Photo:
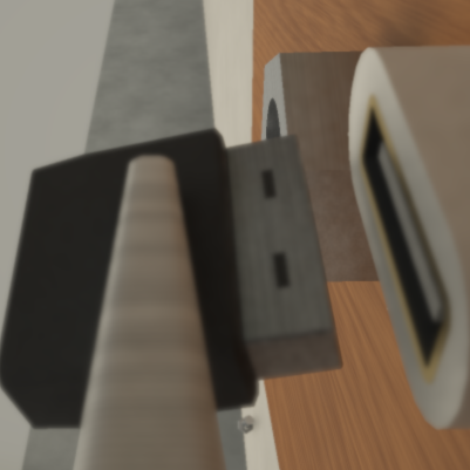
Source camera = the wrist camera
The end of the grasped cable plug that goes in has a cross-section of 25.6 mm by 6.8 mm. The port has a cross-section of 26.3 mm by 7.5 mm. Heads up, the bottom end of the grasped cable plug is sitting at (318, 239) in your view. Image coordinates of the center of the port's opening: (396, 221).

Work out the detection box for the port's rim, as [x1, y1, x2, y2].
[361, 102, 447, 373]

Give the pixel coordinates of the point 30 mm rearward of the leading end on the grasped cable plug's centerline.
(39, 287)

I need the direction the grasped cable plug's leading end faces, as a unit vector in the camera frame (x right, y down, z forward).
[0.97, -0.19, -0.17]

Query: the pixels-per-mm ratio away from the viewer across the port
3.2

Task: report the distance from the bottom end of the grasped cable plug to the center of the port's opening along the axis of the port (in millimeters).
5.5 mm

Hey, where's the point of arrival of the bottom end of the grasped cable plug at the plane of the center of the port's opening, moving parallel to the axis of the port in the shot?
(372, 238)

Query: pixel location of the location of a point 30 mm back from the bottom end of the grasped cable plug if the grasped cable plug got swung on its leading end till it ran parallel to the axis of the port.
(21, 244)

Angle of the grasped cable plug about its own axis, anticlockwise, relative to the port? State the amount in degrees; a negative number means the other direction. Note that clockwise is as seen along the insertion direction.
-4

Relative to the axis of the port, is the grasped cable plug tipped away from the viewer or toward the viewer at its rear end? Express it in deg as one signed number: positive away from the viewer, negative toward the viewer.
10

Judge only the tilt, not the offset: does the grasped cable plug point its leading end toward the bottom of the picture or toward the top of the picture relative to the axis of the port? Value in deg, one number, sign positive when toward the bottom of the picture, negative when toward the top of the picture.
-9

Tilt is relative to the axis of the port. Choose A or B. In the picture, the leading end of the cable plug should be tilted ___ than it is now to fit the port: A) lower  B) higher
A

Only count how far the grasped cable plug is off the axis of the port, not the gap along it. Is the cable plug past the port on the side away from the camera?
Yes

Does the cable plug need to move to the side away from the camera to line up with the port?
No
